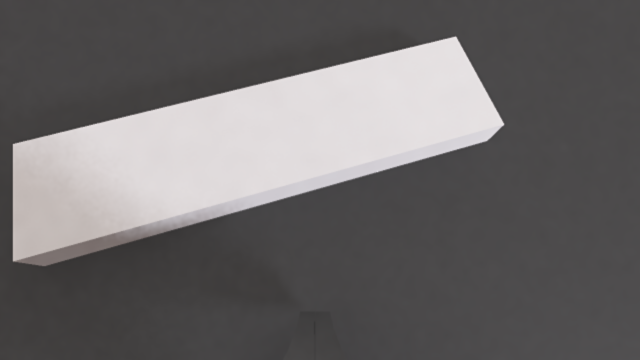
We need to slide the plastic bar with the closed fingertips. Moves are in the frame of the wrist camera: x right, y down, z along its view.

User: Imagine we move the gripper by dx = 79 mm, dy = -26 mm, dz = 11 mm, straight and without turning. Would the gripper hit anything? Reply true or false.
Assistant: false

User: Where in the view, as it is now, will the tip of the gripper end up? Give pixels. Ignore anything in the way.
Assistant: (535, 235)
